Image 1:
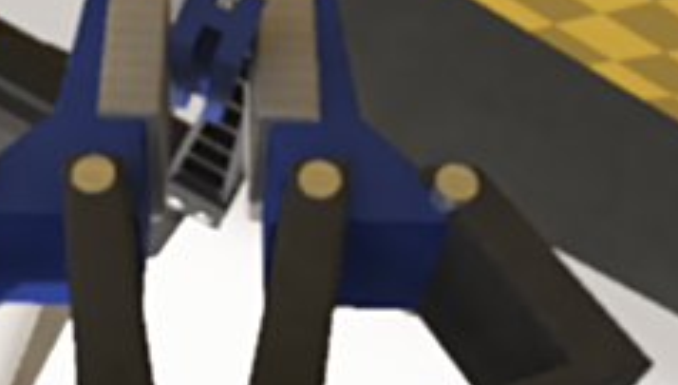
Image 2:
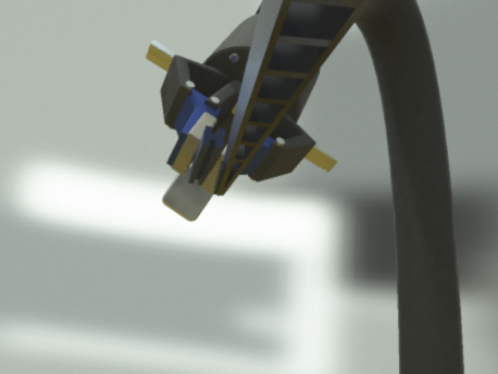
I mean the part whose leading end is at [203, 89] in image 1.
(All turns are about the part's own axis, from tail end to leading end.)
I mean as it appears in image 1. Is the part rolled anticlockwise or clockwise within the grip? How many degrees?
22° clockwise

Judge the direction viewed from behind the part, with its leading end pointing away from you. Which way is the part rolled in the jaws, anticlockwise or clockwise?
Clockwise
